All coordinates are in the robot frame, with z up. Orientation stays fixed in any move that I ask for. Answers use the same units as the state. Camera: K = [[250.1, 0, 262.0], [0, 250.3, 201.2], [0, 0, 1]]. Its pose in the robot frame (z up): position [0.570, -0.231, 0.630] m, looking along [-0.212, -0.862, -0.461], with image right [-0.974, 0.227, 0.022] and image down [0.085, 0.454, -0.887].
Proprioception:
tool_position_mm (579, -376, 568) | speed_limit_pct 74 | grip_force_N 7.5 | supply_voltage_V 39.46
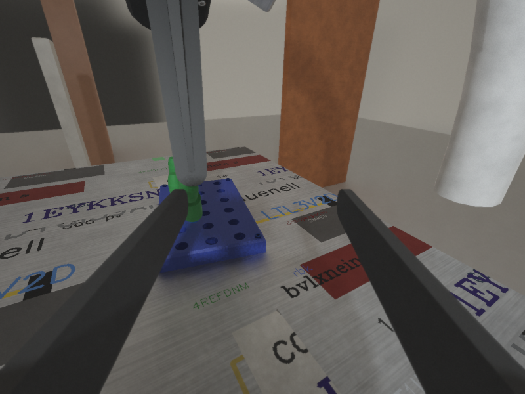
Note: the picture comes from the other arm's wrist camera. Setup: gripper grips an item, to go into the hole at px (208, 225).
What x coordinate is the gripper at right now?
579
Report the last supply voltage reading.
39.46 V
